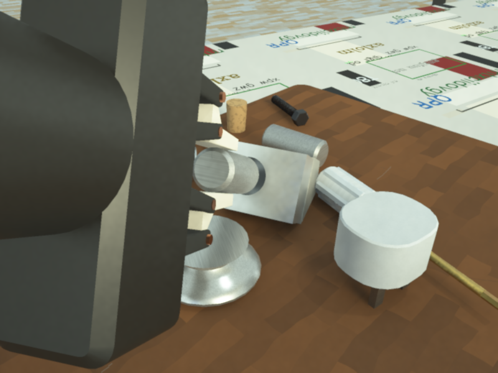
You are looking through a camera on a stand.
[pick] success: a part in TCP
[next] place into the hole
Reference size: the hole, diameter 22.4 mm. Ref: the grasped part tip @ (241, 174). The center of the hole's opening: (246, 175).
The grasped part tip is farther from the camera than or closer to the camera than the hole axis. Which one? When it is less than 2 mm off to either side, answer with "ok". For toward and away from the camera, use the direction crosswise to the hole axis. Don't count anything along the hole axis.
ok

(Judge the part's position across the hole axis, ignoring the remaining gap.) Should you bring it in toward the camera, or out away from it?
In toward the camera
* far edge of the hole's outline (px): (229, 171)
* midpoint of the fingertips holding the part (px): (223, 171)
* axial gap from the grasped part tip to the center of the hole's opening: 8 mm
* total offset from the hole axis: 1 mm
